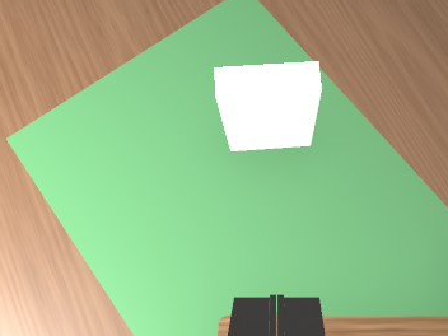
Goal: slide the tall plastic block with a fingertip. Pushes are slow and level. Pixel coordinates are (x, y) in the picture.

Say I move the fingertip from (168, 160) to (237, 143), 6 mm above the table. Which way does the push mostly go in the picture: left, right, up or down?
right

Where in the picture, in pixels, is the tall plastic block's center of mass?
(269, 112)

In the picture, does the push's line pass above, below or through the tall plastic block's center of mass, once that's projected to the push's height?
Through it

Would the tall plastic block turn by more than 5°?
No
